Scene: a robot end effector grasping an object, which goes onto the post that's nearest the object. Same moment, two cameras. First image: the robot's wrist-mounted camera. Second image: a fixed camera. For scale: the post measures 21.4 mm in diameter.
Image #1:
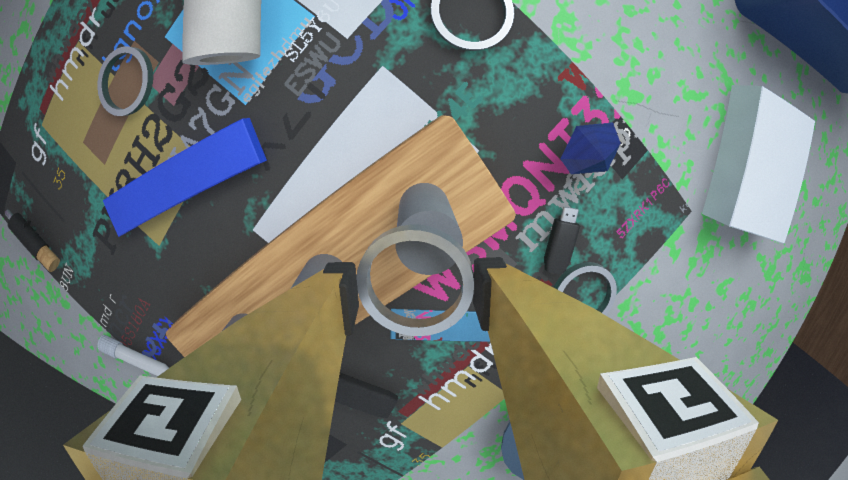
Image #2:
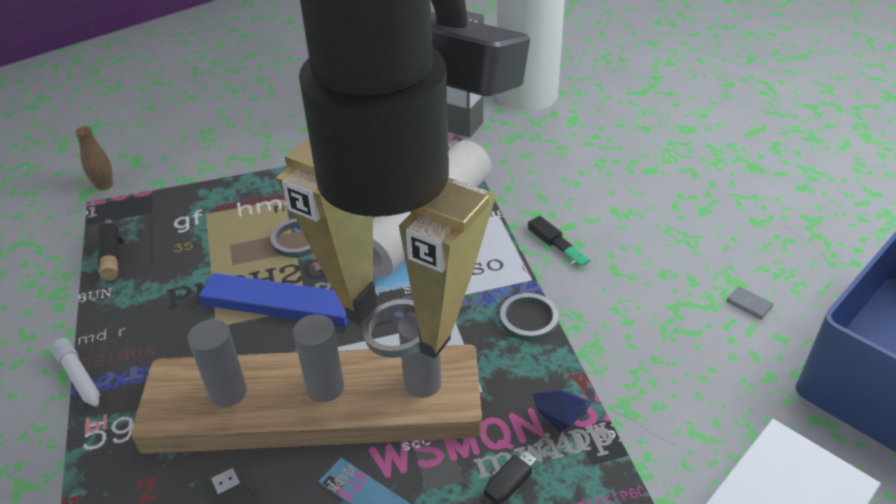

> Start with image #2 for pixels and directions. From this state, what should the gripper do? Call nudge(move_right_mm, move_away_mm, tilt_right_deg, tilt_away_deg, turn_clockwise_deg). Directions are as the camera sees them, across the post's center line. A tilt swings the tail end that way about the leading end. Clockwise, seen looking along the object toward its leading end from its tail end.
nudge(10.1, 6.0, 7, -3, 0)
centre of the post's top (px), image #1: (429, 243)
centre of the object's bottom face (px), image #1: (416, 278)
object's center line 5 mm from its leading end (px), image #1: (414, 285)
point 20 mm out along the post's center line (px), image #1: (432, 267)
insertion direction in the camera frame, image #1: [-0.03, -0.31, 0.95]
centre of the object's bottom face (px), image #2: (399, 331)
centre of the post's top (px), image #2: (418, 324)
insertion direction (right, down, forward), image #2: [0.02, 0.74, 0.67]
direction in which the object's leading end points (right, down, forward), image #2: [0.14, 0.76, 0.64]
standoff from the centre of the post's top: 2 mm
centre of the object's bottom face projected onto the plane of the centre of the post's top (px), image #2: (399, 334)
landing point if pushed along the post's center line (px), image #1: (416, 275)
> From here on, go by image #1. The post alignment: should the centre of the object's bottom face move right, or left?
right
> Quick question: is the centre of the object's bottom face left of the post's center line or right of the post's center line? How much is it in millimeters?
left, 5 mm
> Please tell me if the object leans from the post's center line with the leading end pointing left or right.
right
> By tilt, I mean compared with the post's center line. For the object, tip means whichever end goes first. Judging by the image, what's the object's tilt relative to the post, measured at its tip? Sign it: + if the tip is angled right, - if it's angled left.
6.9°
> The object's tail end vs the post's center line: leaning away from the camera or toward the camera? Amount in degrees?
away, 1.5°
